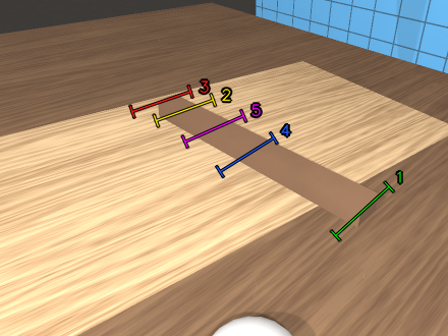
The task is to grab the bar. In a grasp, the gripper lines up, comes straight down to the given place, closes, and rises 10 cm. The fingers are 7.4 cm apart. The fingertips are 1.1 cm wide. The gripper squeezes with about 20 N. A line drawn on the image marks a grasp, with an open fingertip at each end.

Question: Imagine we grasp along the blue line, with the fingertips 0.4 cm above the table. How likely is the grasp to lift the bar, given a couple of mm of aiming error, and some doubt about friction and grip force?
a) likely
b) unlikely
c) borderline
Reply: a
